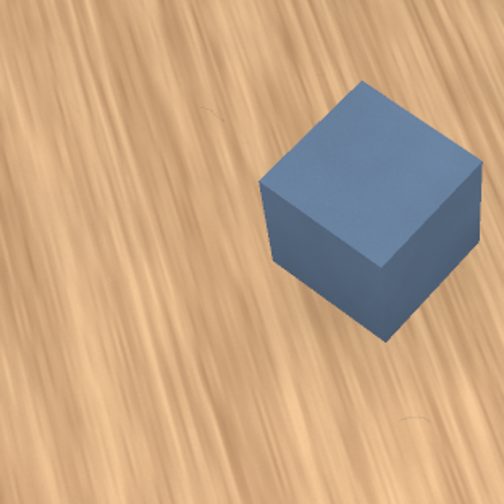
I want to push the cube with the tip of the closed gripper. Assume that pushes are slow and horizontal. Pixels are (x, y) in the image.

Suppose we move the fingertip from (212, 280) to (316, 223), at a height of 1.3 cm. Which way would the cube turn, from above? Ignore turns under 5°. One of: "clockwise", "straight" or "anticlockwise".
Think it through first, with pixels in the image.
In the image, it goes mostly right.
The center of mass is at (373, 212). Projected to the push's height, it's at (375, 232).
The push's line passes above the center of mass.
Pushing right, above the center of mass, turns it clockwise.
Answer: clockwise
